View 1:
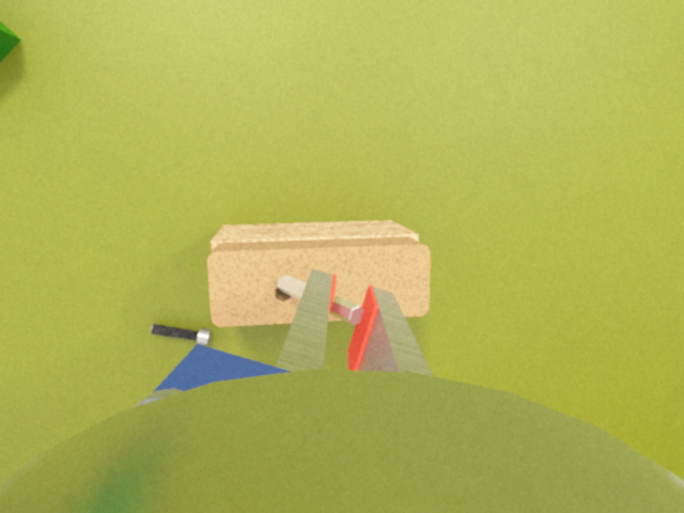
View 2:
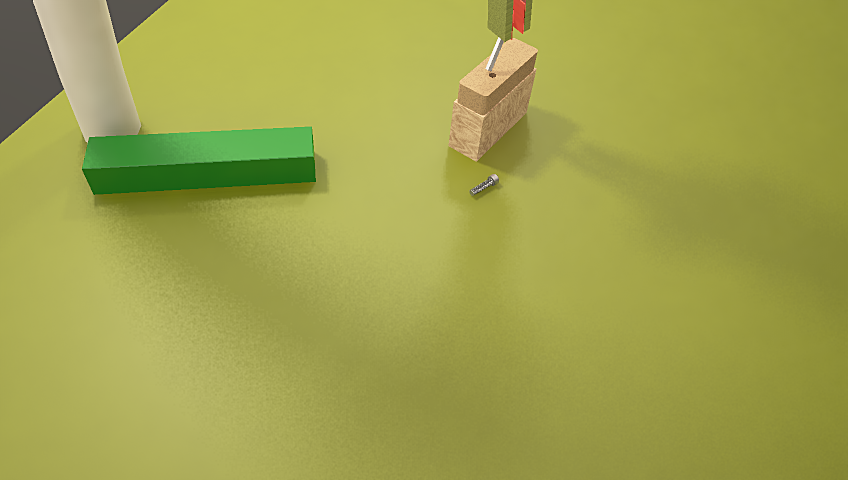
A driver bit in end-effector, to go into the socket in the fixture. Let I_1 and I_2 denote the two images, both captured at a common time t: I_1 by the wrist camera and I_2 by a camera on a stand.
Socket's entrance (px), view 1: (283, 293)
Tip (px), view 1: (283, 283)
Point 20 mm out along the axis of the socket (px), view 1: (284, 308)
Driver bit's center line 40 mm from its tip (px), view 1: (344, 310)
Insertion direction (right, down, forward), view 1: [-0.13, -0.18, 0.97]
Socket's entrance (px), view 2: (492, 75)
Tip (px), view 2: (488, 70)
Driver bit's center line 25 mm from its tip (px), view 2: (500, 42)
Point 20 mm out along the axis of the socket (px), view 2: (495, 55)
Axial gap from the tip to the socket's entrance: 2.8 mm
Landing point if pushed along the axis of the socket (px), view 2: (488, 72)
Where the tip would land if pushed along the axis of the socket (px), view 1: (283, 281)

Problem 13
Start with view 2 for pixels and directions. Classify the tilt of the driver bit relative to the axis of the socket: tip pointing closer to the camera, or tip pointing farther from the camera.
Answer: Closer

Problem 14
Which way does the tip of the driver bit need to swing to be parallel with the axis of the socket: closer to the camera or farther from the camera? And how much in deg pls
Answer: Farther, 24 degrees

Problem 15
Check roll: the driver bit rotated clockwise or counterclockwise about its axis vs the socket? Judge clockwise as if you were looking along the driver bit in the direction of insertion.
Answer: Clockwise

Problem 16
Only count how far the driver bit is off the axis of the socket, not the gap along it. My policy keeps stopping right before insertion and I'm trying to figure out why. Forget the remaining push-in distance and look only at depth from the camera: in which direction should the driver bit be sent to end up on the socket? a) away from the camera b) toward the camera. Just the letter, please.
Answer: b

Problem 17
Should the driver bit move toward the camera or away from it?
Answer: toward

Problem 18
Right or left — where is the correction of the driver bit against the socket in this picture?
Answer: Right

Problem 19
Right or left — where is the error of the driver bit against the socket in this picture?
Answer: Left

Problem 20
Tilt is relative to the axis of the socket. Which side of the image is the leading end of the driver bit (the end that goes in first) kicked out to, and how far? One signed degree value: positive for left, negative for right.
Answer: 13°

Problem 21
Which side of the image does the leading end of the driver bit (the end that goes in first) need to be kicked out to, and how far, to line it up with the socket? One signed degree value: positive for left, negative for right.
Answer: -13°
